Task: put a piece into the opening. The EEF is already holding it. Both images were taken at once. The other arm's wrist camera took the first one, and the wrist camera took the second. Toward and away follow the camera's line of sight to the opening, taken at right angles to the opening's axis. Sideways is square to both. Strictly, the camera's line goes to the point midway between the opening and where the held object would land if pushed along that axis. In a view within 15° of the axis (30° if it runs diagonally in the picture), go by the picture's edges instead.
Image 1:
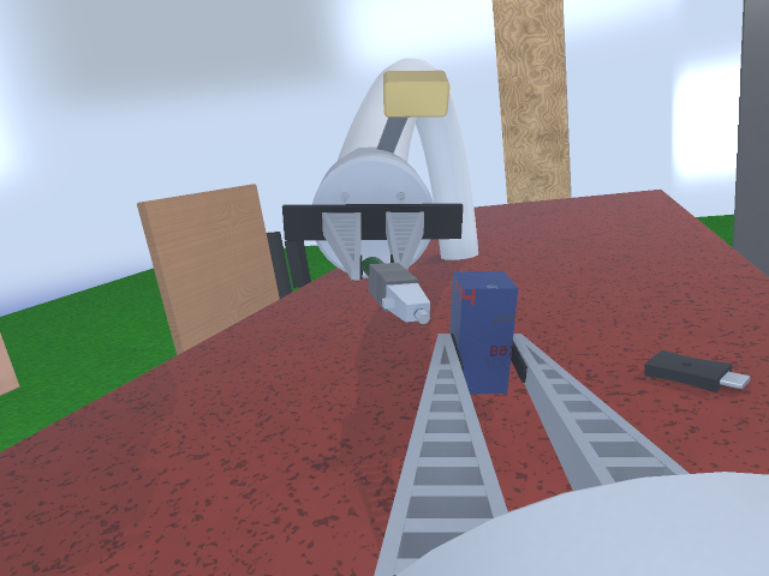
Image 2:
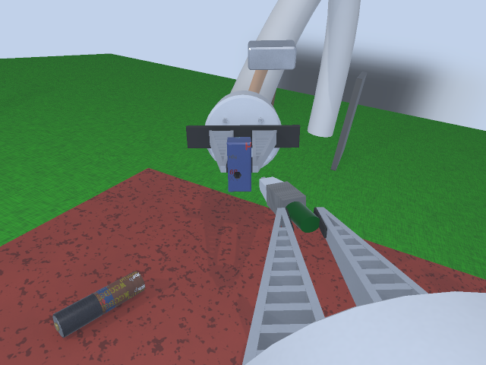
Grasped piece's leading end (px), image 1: (424, 318)
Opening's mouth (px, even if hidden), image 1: (477, 333)
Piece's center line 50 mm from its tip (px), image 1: (379, 272)
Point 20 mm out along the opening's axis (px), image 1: (465, 309)
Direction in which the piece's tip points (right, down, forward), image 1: [0.32, 0.34, -0.88]
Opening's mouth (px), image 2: (237, 175)
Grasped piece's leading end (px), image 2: (262, 179)
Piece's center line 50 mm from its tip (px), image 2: (299, 214)
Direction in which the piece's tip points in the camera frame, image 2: [-0.30, -0.34, 0.89]
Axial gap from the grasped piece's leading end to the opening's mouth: 10.8 mm
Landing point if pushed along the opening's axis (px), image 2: (261, 173)
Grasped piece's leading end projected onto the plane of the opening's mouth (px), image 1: (428, 332)

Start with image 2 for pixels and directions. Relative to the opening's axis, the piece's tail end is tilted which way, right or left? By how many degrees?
Right, 16.3°

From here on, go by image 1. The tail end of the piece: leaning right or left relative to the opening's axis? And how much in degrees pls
Left, 14.9°

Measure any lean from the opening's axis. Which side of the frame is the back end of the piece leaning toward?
Left
